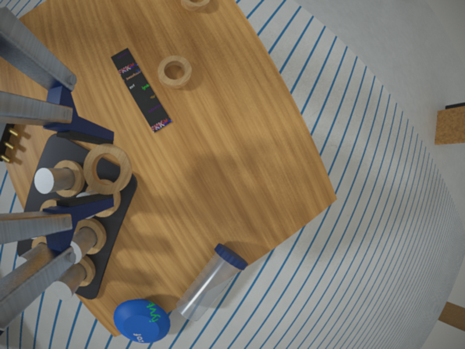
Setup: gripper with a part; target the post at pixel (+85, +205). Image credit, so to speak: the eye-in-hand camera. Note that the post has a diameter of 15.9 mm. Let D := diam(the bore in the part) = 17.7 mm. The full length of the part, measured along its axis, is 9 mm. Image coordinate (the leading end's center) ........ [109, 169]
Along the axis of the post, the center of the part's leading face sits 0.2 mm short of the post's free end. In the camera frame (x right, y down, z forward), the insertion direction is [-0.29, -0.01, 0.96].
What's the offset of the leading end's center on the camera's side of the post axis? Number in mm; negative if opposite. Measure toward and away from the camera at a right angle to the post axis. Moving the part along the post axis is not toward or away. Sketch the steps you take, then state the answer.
Leading end at [109, 169], post at [85, 205]
Gap along the axis ≈ 0.2 mm
Pushed straight on, it lands at [109, 169]
Its miss has a component of 32.7 px toward the camera
Scale that way ≈ 1.51 px/mm
Offset = 32.7 / 1.51 = 21.7 mm
Answer: 21.7
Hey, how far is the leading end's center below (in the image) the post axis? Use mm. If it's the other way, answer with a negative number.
-17.1
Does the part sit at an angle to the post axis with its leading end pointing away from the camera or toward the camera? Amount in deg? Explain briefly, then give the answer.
Leading end at [109, 169]
10 mm back along its center line: [105, 169]
If it were straight, that would be at [105, 169]
The difference has a component of 0.0 px away from the camera
At about 1.7 px/mm, that's 0.0 / 1.7 = 0.0 mm
Its back end leans asin(0.0 / 10) = 0° that way
Answer: 0°
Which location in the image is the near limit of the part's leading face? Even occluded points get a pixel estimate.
[131, 163]
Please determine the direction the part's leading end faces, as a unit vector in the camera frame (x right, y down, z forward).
[-0.29, 0.00, 0.96]
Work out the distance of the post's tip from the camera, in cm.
14.3 cm
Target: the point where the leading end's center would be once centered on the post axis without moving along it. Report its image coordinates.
[85, 205]
